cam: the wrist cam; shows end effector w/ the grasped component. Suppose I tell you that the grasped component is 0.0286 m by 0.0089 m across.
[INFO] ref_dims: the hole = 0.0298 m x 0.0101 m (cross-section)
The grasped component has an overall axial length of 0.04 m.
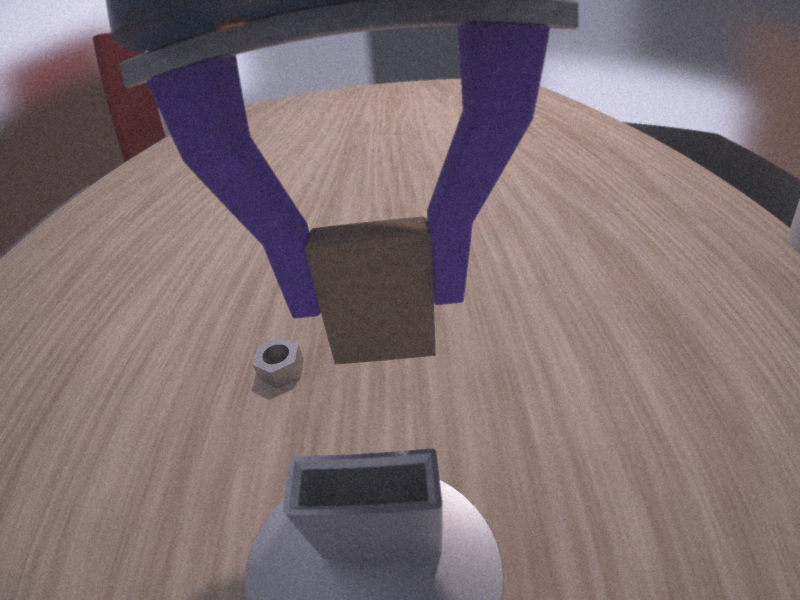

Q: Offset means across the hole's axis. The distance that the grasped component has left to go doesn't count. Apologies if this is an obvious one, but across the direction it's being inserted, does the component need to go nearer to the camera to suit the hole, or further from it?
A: nearer
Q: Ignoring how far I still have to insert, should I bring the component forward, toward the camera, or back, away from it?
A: I should bring it forward.
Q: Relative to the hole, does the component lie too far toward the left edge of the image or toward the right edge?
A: It lies too far toward the right edge.
